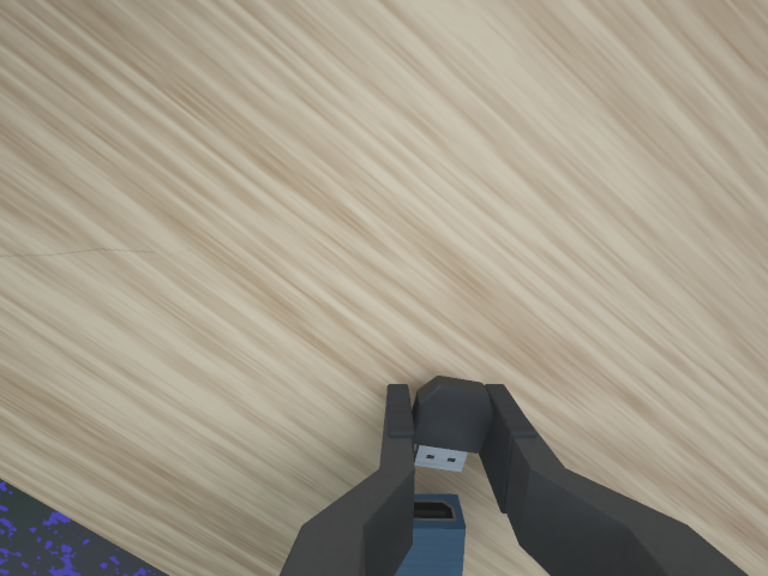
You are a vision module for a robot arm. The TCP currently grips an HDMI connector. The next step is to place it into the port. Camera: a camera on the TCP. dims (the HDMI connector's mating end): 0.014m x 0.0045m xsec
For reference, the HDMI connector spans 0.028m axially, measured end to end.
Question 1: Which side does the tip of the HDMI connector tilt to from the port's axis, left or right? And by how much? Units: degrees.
11° left

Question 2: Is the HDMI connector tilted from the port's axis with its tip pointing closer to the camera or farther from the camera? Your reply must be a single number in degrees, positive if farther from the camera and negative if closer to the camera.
+5

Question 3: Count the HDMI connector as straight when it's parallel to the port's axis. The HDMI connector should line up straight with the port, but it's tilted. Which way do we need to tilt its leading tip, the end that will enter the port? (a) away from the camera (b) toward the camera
b

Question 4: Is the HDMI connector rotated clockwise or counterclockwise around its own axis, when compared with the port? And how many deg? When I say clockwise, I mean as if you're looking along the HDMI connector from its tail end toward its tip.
1° counterclockwise

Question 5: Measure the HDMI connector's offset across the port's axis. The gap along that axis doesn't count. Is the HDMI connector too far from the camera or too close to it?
Too far from the camera, by 4.6 mm.

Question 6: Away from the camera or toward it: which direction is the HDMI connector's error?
Away from the camera.

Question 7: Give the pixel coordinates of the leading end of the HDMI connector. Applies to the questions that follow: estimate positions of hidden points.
(436, 462)

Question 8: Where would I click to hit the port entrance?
(426, 510)

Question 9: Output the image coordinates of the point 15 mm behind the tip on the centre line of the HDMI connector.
(448, 423)

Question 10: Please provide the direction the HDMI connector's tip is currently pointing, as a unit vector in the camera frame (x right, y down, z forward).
[-0.18, 0.93, 0.33]

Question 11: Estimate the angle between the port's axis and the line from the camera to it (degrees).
42

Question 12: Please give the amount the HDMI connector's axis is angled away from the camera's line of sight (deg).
45

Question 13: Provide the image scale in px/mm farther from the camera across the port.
3.1

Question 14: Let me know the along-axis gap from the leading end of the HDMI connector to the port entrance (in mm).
12.5

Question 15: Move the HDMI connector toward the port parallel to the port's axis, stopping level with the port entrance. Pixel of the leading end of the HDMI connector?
(434, 497)
